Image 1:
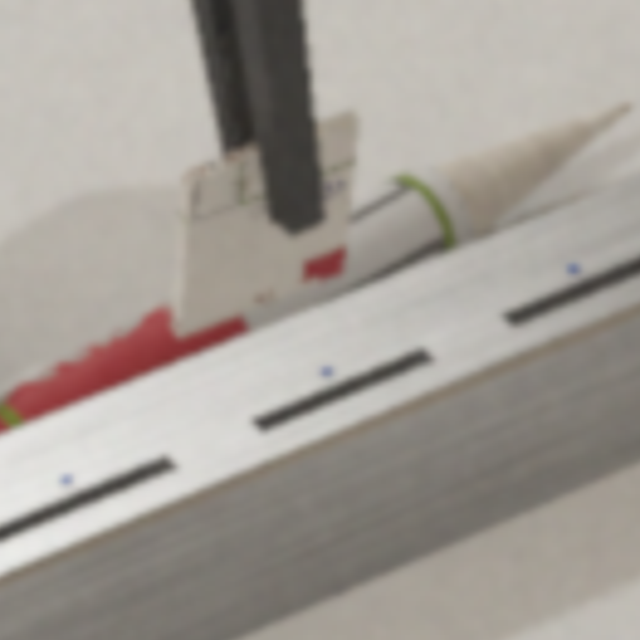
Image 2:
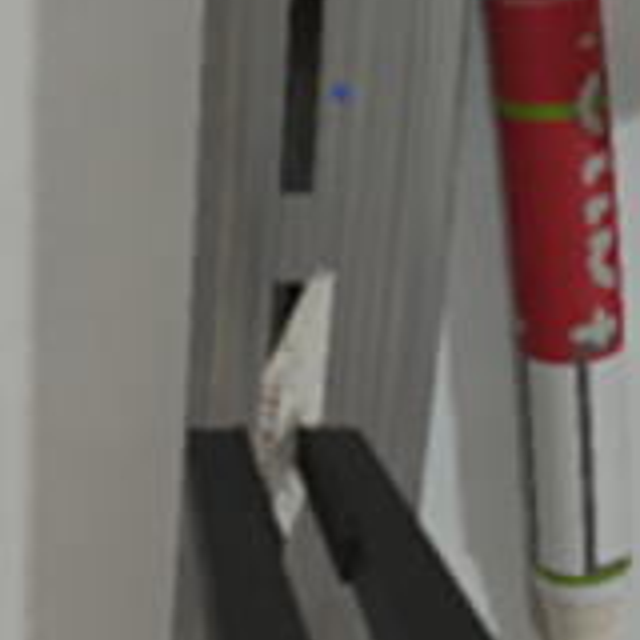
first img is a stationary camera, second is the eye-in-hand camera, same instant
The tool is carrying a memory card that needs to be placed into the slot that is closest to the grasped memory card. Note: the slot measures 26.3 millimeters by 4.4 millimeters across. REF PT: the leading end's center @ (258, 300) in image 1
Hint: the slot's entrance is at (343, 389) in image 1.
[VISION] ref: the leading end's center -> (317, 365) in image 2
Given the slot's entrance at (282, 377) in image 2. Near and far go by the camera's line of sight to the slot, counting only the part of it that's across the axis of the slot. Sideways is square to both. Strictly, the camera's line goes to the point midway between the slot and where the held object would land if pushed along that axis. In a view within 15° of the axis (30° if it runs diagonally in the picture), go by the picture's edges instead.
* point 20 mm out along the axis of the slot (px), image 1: (324, 266)
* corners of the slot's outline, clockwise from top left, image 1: (247, 419), (422, 346), (438, 360), (262, 434)
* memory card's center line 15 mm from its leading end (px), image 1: (264, 228)
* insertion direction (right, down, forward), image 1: [0.05, 0.89, 0.46]
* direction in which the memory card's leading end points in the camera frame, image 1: [-0.18, 0.71, 0.68]
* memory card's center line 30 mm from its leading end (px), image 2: (268, 478)
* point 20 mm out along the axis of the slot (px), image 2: (311, 443)
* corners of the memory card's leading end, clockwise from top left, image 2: (316, 269), (333, 271), (317, 457), (300, 454)
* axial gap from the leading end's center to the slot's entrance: 18.9 mm
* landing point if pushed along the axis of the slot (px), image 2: (288, 307)
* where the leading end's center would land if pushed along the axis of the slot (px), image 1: (277, 417)
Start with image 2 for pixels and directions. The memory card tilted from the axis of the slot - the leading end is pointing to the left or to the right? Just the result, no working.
right
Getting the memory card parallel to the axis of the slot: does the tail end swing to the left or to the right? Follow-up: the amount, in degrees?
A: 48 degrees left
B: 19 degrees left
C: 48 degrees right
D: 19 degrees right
D
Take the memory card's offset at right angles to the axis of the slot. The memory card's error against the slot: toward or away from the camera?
Toward
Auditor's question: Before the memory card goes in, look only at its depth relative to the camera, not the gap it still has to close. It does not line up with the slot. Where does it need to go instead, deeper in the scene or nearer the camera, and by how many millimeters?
Deeper in the scene, 8.6 mm
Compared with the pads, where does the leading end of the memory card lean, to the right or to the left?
right
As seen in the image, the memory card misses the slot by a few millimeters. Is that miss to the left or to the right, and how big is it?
To the right, 4.5 mm
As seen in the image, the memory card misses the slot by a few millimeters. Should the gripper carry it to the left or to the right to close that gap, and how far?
To the left, 4.5 mm
